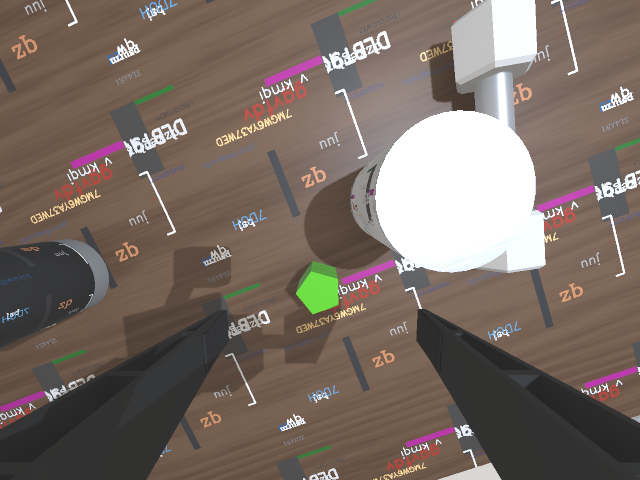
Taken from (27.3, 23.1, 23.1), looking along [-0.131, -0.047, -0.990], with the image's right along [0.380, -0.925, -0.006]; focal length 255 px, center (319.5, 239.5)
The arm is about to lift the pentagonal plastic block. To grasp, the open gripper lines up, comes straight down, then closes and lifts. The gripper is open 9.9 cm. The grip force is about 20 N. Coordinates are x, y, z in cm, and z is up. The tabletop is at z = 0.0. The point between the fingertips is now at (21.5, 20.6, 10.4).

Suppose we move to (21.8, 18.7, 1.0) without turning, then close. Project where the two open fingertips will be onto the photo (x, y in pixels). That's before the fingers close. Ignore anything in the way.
(288, 280) and (399, 280)

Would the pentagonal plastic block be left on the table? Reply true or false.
false

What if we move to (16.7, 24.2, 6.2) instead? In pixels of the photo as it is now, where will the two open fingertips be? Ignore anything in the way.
(180, 337) and (319, 337)

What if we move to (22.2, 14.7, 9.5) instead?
(335, 344) and (510, 344)

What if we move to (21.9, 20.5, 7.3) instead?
(249, 297) and (403, 296)

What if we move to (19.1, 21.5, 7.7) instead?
(218, 332) and (373, 332)
